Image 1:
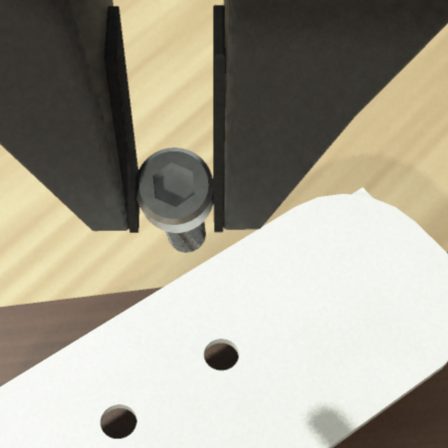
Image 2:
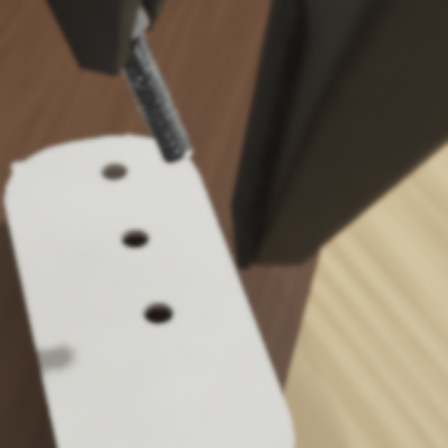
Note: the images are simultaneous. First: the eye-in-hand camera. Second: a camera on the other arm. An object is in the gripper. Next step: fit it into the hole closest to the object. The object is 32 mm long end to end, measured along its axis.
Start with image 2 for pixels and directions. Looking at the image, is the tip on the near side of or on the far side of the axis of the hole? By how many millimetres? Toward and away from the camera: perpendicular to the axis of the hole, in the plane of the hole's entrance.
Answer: Far side, 4.4 mm
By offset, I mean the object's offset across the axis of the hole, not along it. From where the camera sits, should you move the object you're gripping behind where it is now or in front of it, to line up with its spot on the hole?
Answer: In front
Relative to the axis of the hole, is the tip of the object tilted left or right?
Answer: Right
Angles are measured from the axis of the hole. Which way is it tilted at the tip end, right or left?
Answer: right
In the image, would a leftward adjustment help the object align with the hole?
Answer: Yes
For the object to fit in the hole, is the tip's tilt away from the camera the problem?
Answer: No
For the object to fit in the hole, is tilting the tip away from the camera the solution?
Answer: Yes
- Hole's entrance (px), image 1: [221, 354]
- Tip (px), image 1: [186, 234]
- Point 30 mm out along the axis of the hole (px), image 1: [222, 271]
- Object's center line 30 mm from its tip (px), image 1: [174, 189]
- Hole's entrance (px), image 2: [158, 313]
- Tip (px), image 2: [177, 155]
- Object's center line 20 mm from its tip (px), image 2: [137, 63]
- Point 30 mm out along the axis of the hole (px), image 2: [157, 204]
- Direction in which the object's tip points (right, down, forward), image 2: [0.41, 0.74, 0.54]
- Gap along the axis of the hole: 38.2 mm
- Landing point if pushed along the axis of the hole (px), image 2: [175, 297]
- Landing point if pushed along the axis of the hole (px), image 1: [192, 346]
